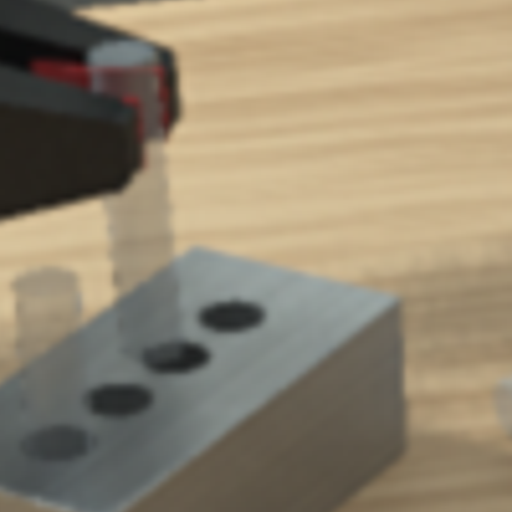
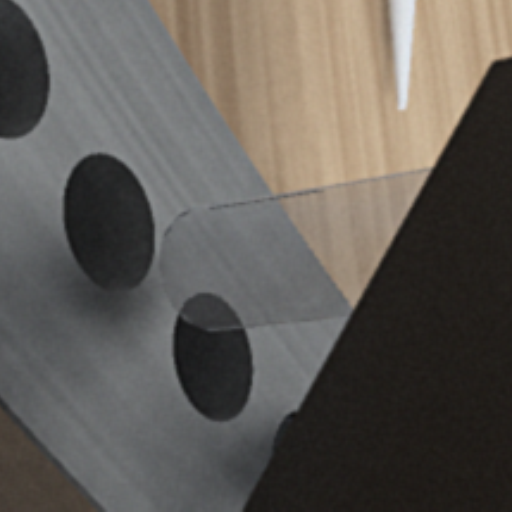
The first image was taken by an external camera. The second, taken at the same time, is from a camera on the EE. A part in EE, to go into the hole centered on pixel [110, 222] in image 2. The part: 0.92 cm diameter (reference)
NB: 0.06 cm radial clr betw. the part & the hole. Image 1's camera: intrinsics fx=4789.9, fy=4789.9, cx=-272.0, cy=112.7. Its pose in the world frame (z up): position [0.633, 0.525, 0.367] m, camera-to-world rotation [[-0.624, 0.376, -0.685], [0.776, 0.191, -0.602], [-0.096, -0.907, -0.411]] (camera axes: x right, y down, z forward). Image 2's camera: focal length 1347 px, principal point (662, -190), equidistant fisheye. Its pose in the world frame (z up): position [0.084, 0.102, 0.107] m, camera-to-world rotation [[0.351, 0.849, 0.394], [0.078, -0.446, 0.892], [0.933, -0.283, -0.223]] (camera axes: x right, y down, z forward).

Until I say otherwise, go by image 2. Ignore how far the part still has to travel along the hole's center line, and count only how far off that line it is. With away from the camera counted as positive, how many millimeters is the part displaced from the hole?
4 mm
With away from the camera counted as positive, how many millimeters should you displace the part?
-4 mm
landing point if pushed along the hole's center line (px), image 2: (154, 276)
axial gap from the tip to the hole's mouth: 0.004 m
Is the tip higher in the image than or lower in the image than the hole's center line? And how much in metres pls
0.004 m lower
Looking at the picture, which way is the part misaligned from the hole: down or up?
Down
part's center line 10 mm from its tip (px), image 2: (306, 255)
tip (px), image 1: (152, 350)
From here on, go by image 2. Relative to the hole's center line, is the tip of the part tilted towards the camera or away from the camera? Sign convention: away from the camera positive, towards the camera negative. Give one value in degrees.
+2
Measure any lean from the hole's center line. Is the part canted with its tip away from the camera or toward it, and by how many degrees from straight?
Tip away from the camera, 2°
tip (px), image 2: (195, 270)
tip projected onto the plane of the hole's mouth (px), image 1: (154, 374)
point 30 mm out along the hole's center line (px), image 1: (163, 171)
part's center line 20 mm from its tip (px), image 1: (139, 224)
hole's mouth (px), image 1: (175, 357)
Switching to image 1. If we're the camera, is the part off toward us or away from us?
toward us
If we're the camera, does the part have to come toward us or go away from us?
away from us
